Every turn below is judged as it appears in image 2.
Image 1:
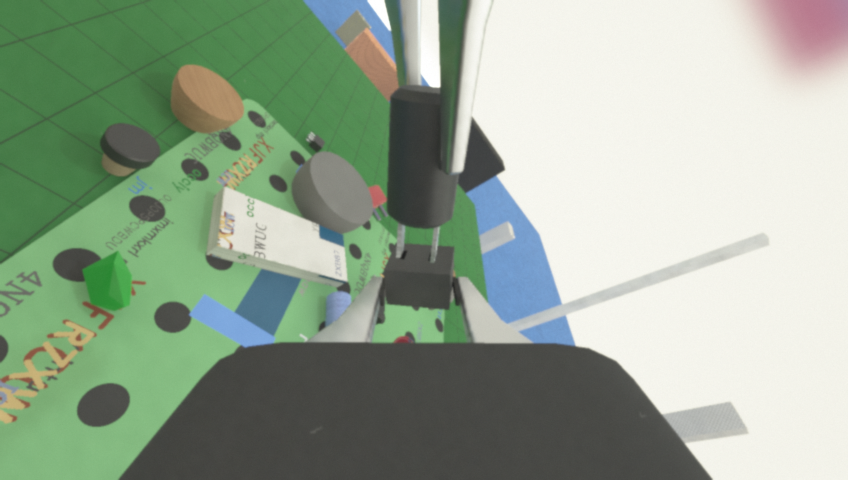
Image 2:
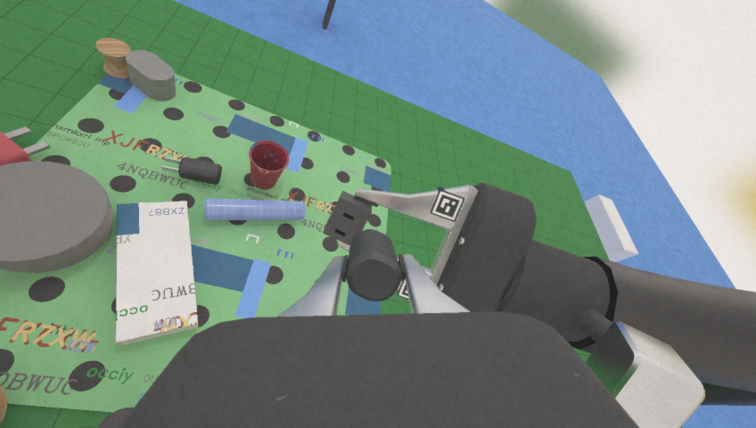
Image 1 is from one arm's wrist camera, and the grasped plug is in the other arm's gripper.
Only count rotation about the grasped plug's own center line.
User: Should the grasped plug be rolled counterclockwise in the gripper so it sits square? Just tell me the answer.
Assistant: Yes
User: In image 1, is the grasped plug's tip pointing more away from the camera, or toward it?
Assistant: Away
